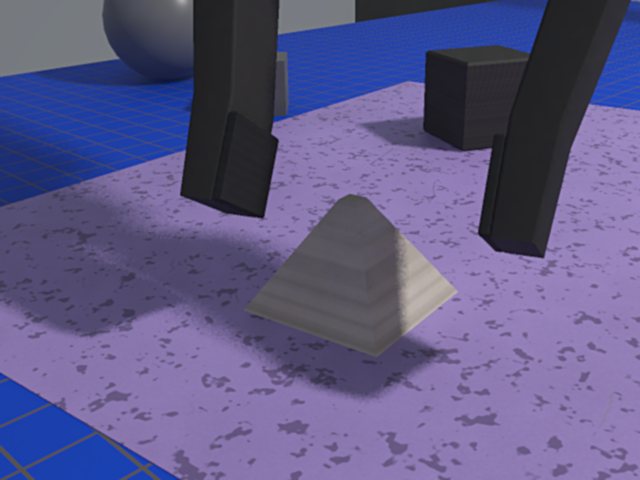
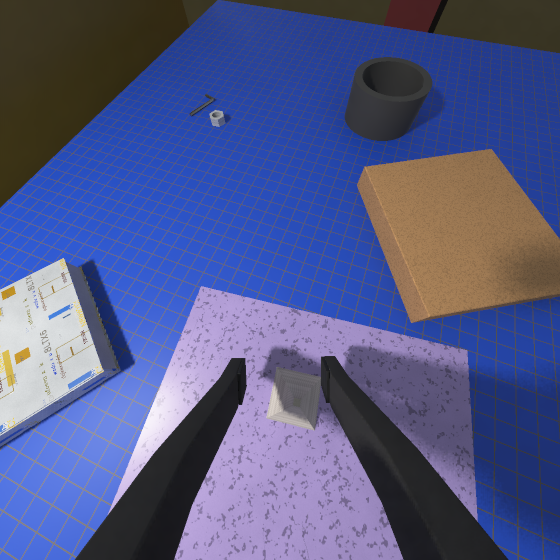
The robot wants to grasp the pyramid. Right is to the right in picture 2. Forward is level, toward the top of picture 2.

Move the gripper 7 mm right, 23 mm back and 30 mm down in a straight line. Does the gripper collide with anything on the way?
Yes
